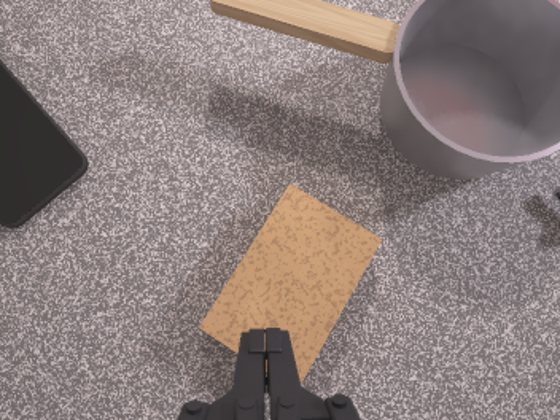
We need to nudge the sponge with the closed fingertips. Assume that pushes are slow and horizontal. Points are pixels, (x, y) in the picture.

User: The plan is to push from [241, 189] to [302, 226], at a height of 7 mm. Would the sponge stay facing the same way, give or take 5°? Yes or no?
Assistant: No
